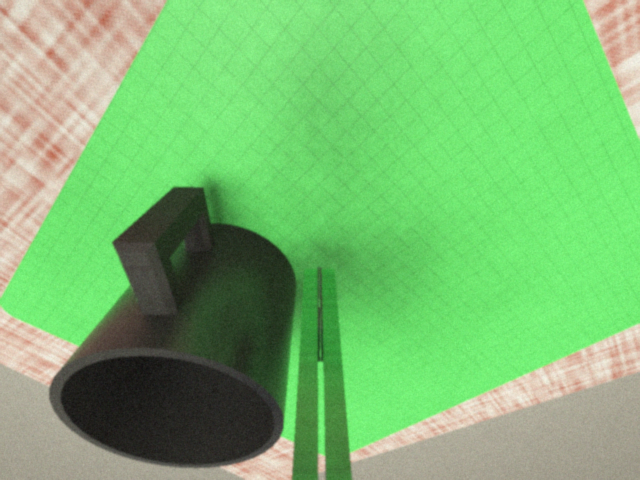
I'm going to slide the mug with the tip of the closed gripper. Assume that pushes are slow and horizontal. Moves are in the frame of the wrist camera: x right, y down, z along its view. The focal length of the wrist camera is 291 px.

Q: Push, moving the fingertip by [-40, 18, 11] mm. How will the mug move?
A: It slides along with almost no turn.
